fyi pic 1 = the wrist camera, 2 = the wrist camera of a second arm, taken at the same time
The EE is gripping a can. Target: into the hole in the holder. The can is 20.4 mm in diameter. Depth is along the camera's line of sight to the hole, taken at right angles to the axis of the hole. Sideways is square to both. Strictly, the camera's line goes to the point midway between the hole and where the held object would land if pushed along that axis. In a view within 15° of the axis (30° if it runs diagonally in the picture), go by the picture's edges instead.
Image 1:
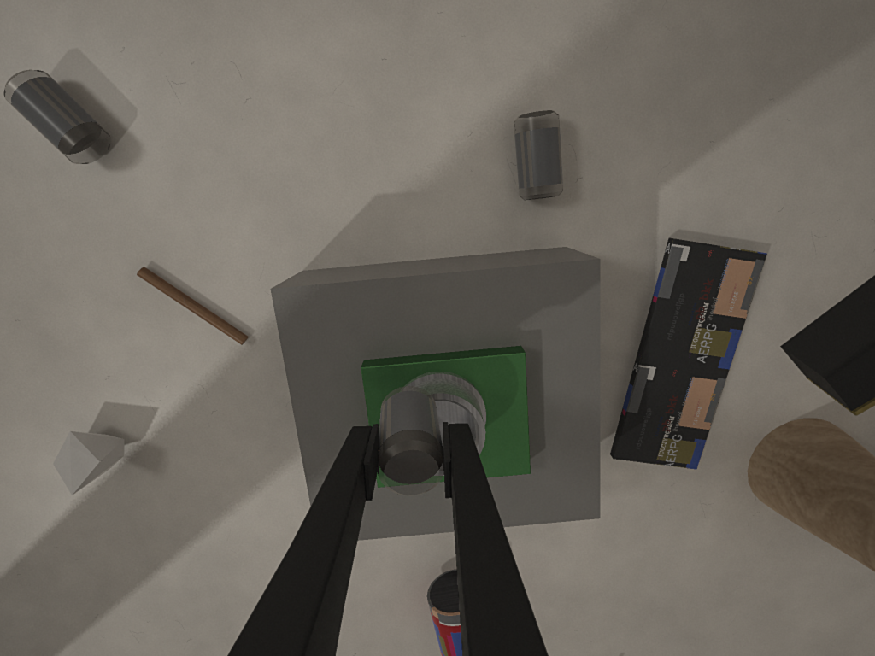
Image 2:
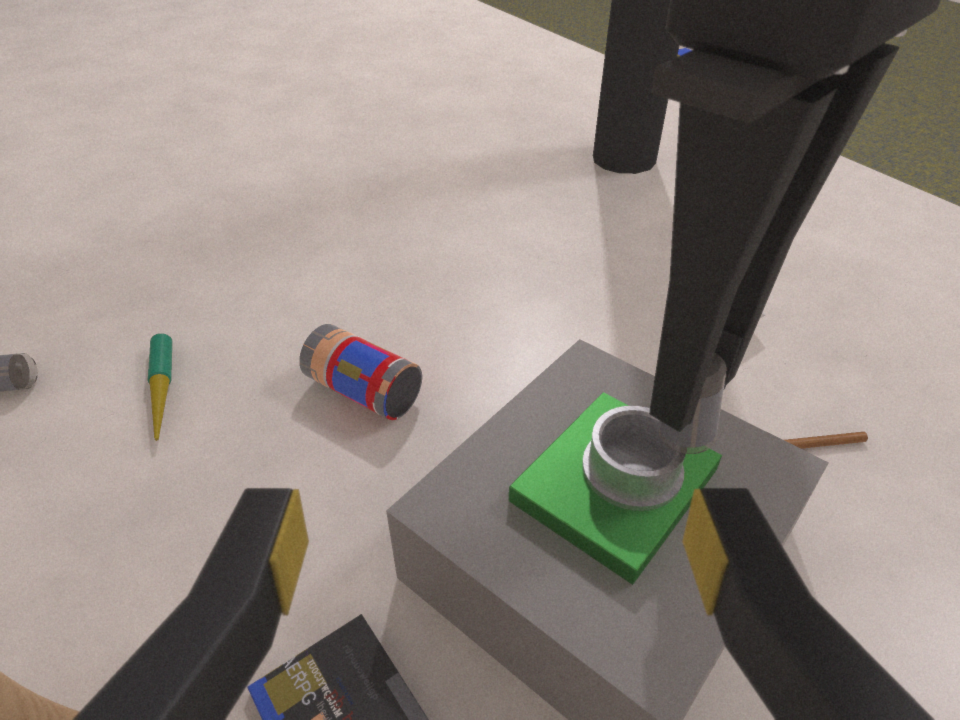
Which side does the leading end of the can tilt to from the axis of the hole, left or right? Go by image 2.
Right
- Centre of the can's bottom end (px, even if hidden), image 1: [408, 407]
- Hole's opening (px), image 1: [440, 435]
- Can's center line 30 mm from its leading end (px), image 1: [410, 458]
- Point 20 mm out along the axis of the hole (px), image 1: [441, 464]
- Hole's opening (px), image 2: [639, 439]
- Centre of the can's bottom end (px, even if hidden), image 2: [686, 436]
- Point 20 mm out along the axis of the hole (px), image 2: [648, 401]
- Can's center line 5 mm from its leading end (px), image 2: [687, 427]
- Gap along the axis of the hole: 2.1 mm
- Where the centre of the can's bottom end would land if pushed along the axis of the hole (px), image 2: [685, 440]
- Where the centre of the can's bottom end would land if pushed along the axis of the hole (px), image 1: [408, 405]
